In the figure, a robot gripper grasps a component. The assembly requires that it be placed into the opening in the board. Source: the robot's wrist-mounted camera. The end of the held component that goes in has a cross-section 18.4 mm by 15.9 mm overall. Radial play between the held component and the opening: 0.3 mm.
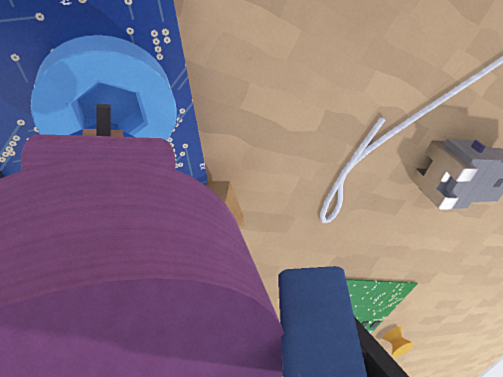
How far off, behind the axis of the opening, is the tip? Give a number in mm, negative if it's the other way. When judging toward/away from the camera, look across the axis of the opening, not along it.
3.1
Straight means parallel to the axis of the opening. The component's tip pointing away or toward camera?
away
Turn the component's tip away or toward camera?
toward
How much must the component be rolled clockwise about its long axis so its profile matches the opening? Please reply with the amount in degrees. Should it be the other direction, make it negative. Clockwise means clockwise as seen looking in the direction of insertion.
-17
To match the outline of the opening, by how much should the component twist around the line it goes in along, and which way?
Anticlockwise, 17°.
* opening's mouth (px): (109, 114)
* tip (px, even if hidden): (103, 146)
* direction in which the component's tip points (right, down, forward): [-0.39, -0.53, 0.75]
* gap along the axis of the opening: 11.4 mm
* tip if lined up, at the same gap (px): (110, 136)
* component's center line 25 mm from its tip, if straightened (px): (105, 211)
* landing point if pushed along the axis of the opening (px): (102, 124)
